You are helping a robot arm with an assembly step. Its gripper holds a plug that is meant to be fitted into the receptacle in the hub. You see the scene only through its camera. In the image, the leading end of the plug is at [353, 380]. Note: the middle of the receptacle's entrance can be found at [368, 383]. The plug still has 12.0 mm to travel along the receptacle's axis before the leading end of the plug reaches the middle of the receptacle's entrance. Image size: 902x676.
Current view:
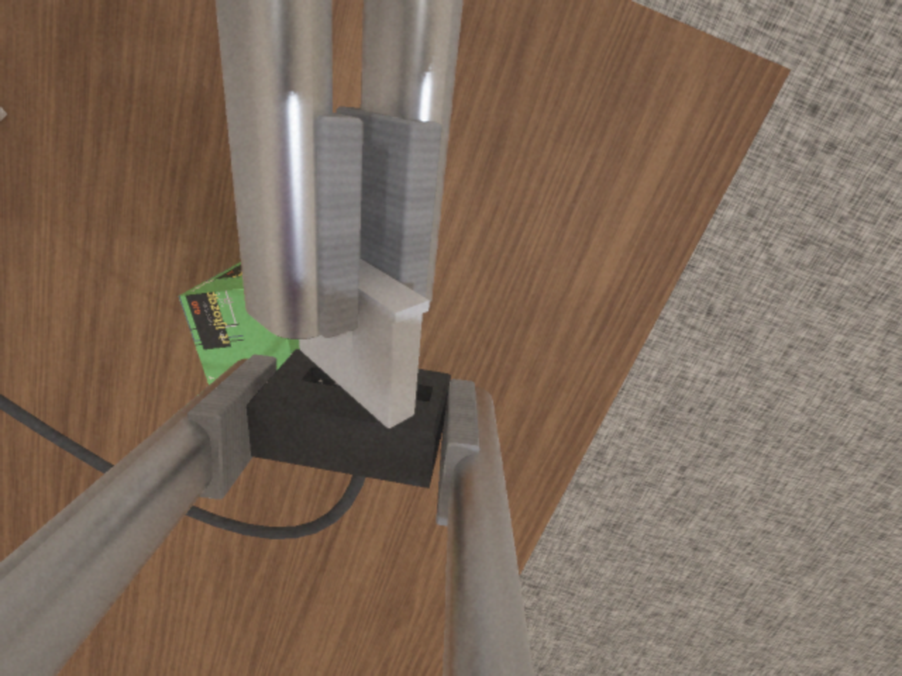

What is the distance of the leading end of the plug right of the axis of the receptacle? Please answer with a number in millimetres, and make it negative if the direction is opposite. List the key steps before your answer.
Leading end at [353, 380], receptacle at [368, 383]
Gap along the axis ≈ 12.0 mm
Pushed straight in, it lands at [352, 425]
Its miss has a component of 14.7 px left
Scale that way ≈ 4.25 px/mm
Offset = 14.7 / 4.25 = 3.5 mm
Final answer: -3.5
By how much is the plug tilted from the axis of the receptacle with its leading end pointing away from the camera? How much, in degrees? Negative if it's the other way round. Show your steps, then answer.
Leading end at [353, 380]
10 mm back along its center line: [352, 341]
If it were straight, that would be at [353, 338]
The difference has a component of 2.3 px toward the camera
At about 2.39 px/mm, that's 2.3 / 2.39 = 1.0 mm
Its back end leans asin(1.0 / 10) = 6° that way, so its leading end points away from the camera
Final answer: 6
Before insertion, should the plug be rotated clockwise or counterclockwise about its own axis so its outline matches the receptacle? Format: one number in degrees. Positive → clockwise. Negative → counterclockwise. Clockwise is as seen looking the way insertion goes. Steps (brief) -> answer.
Across its leading end, its midline runs from [339, 386] to [366, 374]
Matched to the receptacle, that would run from [348, 390] to [358, 370]
So it's rolled about 37° clockwise
Final answer: -37
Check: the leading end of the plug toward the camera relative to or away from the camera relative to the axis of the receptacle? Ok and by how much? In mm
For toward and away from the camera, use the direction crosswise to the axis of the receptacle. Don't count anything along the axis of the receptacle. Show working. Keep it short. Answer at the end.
Leading end at [353, 380], receptacle at [368, 383]
Gap along the axis ≈ 12.0 mm
Pushed straight in, it lands at [352, 425]
Its miss has a component of 41.4 px toward the camera
Scale that way ≈ 2.48 px/mm
Offset = 41.4 / 2.48 = 16.7 mm
Final answer: Toward, 16.7 mm
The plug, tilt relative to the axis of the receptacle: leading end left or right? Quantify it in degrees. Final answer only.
Right, 1°
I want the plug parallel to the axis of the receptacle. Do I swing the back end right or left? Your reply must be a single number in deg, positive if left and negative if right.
-1
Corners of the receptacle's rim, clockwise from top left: [311, 366], [433, 386], [429, 402], [300, 380]
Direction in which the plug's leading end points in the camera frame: [-0.10, 0.83, 0.55]
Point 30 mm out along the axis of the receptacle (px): [372, 272]
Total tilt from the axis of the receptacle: 6°
